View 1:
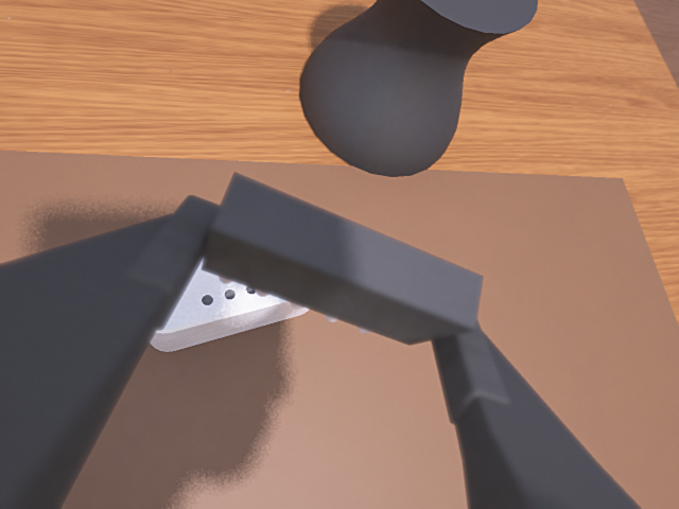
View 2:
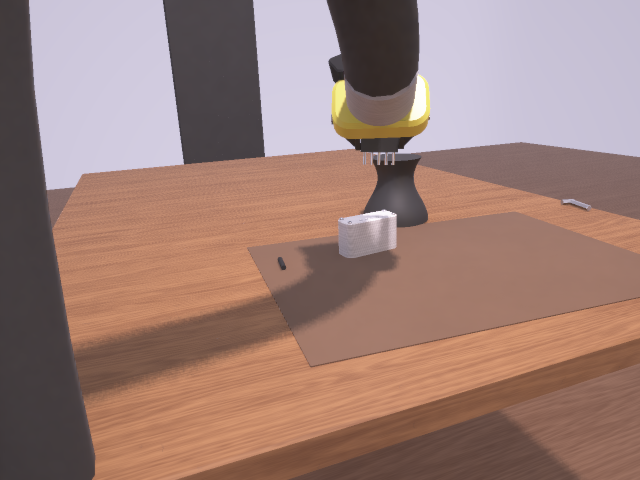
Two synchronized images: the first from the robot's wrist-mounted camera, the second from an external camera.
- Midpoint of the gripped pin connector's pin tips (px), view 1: (297, 302)
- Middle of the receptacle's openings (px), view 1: (251, 288)
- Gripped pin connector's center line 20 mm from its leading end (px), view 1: (326, 280)
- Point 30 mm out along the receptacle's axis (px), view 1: (264, 261)
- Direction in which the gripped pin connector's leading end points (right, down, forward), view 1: [-0.33, 0.29, 0.90]
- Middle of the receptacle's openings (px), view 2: (371, 217)
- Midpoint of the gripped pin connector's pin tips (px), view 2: (378, 164)
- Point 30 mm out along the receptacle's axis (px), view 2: (371, 193)
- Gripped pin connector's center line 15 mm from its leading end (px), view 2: (379, 151)
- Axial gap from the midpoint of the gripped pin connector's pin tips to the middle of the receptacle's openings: 68.0 mm
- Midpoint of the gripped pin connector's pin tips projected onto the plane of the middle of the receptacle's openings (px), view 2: (378, 222)
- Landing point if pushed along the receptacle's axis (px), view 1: (253, 350)

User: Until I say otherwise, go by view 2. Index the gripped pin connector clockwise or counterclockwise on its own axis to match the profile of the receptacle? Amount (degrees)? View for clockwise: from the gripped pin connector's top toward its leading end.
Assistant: 35° counterclockwise

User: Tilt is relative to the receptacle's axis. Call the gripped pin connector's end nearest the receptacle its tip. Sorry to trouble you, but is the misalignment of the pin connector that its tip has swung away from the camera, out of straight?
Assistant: Yes

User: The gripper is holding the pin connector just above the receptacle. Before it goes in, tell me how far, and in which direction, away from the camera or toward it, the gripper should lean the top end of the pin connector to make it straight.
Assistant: 3 degrees, away from the camera

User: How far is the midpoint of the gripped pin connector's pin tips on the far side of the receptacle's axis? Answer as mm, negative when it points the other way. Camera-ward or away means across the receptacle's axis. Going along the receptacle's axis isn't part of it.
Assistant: -21.0

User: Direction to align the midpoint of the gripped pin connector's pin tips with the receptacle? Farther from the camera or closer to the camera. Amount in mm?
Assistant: 21.0 mm farther

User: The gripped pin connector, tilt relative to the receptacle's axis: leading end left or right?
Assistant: Left

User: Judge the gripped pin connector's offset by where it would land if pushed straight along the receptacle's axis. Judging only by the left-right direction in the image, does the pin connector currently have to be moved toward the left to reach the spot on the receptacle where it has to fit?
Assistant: Yes
